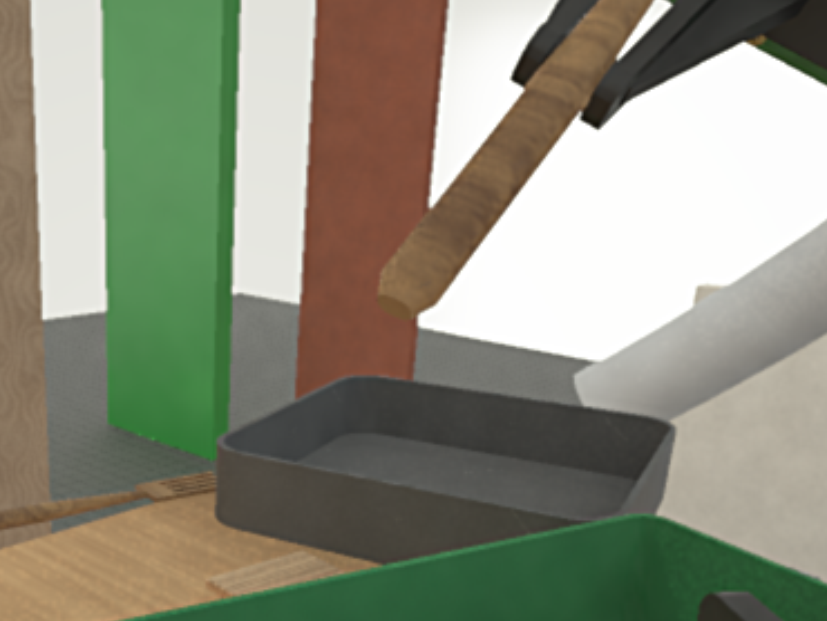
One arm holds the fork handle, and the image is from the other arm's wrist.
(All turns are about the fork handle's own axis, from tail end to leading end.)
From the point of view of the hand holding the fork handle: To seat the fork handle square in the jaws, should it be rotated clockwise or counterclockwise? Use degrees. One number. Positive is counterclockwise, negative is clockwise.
14
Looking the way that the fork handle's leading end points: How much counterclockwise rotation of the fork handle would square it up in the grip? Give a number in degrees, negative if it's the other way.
14
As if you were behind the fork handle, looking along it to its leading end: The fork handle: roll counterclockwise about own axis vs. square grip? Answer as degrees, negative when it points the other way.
-14
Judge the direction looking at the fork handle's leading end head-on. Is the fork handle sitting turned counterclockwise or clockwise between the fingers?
Counterclockwise
